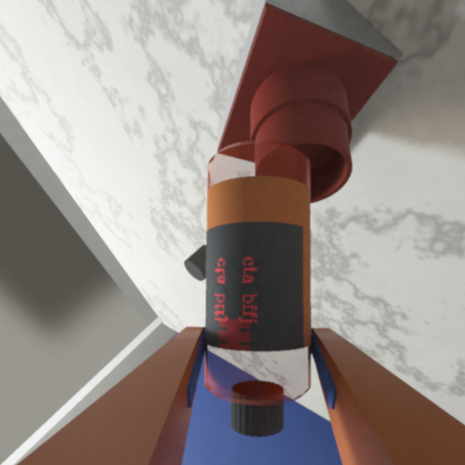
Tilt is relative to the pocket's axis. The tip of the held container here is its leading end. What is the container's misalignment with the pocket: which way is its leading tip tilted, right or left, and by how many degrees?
Right, 3 degrees

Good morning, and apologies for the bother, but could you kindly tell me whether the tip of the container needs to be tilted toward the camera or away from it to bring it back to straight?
Away

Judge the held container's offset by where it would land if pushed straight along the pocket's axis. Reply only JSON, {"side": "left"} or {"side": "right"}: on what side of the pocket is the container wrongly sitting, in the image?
{"side": "left"}

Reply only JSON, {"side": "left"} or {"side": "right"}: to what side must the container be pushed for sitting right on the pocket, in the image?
{"side": "right"}

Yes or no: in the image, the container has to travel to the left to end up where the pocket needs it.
No

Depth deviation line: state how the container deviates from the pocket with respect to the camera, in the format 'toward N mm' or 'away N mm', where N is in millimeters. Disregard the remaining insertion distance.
toward 24 mm

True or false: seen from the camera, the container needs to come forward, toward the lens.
False

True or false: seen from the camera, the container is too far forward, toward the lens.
True
